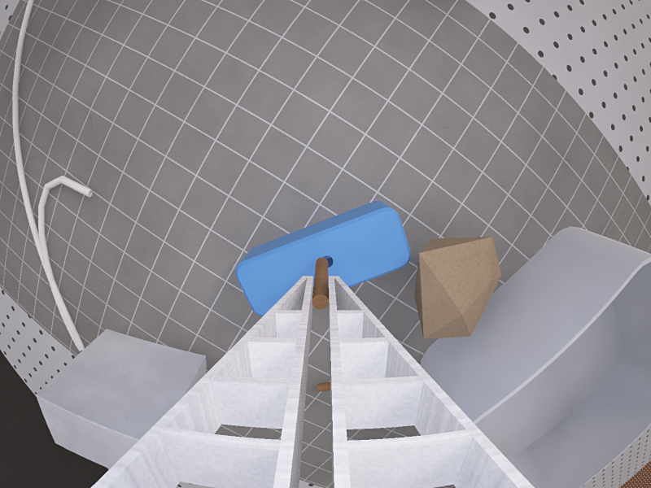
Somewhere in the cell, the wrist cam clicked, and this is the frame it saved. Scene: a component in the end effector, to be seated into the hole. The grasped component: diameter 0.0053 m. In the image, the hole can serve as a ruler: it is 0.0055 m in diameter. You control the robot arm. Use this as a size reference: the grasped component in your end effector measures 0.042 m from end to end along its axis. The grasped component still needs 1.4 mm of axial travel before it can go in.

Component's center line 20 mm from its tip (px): (321, 278)
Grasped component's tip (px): (321, 263)
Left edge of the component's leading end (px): (315, 263)
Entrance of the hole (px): (327, 261)
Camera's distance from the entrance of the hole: 14.6 cm
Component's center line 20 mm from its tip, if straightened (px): (321, 279)
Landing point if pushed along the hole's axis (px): (321, 262)
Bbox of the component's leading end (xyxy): [315, 257, 327, 268]
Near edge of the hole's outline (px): (327, 255)
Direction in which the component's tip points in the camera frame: [0.00, -0.24, 0.97]
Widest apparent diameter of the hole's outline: 13 px
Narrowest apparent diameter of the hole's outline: 12 px
